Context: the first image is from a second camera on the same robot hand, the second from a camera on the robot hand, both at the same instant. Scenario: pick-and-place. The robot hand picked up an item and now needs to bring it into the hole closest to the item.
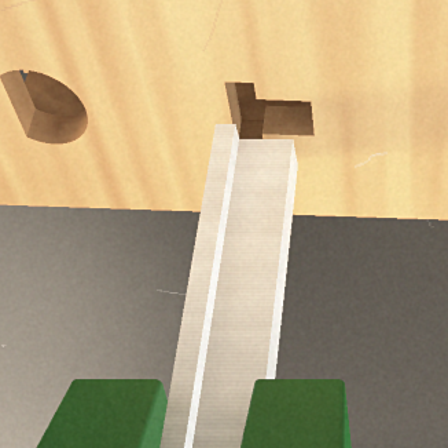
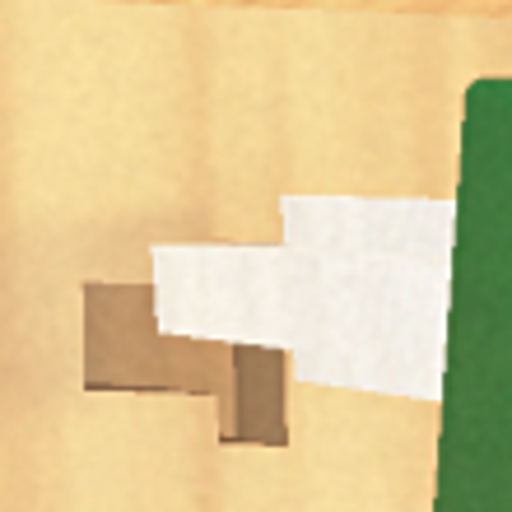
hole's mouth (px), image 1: x=272, y=117
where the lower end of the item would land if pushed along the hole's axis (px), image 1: x=261, y=134
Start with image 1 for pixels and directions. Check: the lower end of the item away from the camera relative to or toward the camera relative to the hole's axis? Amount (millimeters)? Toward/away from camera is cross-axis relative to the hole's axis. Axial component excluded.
2.7 mm away
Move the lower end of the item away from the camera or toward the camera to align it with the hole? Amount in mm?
2.7 mm toward
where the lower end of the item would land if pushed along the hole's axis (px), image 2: x=214, y=285
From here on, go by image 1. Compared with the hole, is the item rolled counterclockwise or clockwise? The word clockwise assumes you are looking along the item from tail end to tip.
counterclockwise
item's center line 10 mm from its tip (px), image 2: x=370, y=299
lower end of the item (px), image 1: x=259, y=151
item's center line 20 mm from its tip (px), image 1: x=239, y=297
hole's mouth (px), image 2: x=184, y=340
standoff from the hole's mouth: 2.5 mm
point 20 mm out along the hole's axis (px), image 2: x=445, y=374
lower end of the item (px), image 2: x=243, y=287
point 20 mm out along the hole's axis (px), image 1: x=253, y=261
